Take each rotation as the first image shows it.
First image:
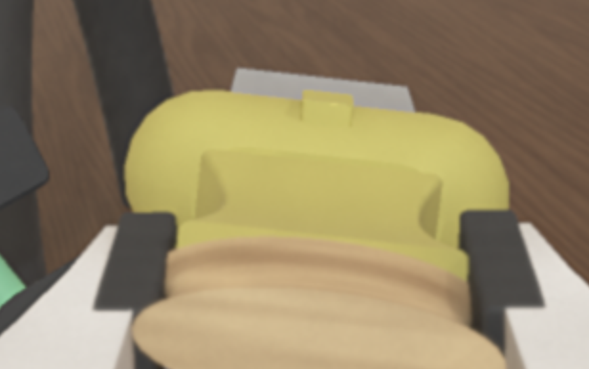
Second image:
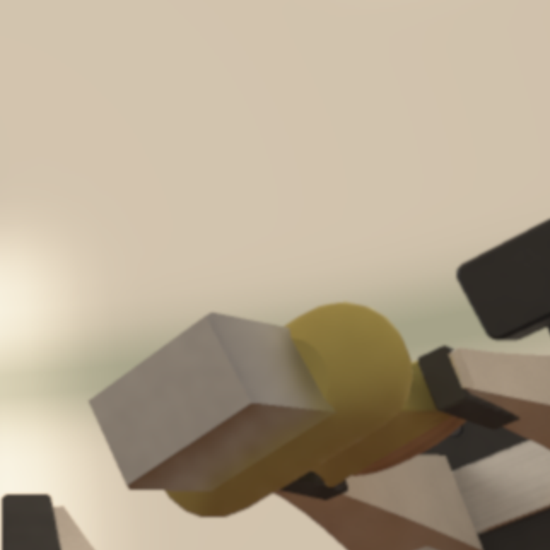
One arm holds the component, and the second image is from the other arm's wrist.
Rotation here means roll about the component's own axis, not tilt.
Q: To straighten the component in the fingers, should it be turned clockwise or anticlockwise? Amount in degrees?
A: 7° anticlockwise

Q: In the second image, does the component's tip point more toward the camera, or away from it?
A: toward

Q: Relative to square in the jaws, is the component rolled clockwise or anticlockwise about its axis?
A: clockwise
